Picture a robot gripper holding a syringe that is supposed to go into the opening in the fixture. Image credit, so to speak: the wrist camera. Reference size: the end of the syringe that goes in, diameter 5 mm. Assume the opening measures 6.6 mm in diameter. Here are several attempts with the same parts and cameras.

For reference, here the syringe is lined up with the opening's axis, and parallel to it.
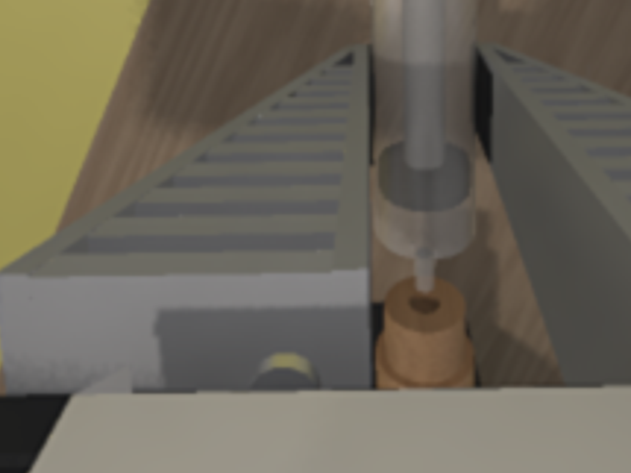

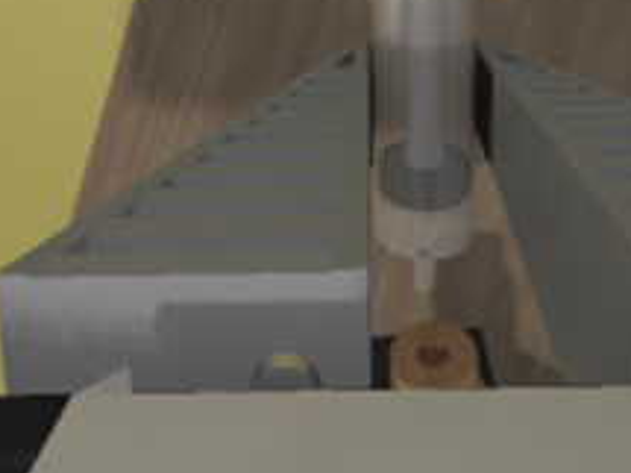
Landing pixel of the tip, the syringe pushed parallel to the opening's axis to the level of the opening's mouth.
[427, 315]

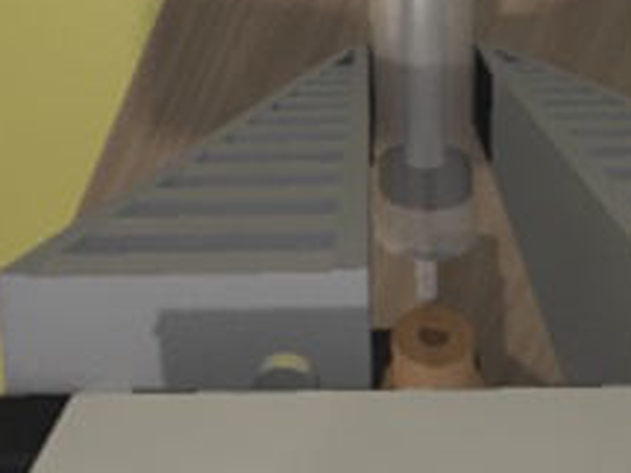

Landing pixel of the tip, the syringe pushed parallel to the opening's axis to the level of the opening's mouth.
[427, 334]

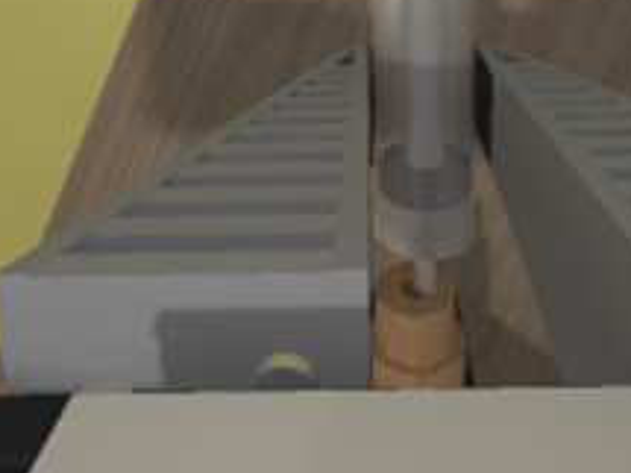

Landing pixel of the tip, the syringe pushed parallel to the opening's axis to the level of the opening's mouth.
[425, 292]
